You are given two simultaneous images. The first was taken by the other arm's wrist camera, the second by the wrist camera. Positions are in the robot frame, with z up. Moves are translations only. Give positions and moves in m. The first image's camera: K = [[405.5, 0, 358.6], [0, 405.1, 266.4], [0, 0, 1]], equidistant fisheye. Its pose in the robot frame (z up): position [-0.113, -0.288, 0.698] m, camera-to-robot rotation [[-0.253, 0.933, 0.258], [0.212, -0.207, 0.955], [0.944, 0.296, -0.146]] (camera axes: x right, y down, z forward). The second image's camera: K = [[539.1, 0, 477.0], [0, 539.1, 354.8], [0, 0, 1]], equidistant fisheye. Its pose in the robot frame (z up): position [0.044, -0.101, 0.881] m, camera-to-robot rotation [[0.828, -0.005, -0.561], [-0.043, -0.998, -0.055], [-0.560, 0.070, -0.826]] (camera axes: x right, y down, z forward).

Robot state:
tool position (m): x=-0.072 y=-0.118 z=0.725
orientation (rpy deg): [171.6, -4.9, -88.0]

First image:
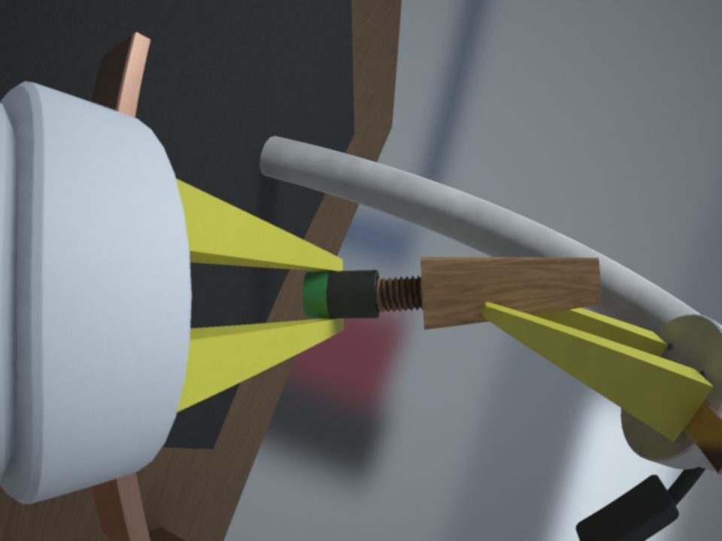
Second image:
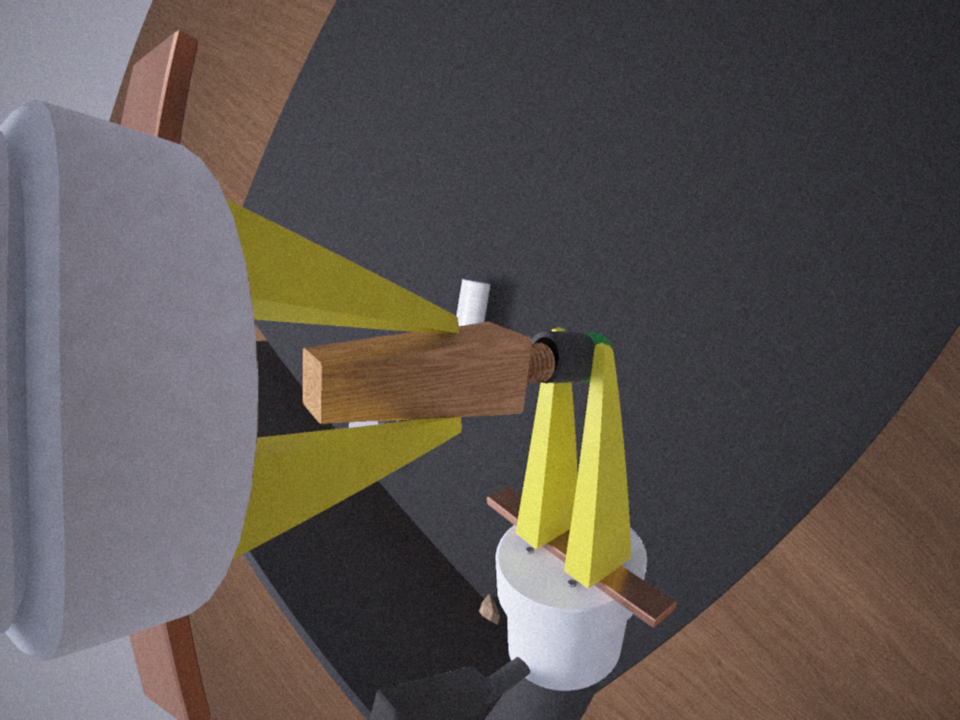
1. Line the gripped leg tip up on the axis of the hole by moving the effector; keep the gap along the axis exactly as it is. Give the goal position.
x=-0.072 y=-0.116 z=0.725
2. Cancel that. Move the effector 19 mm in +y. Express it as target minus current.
x=0.000 y=0.019 z=0.000
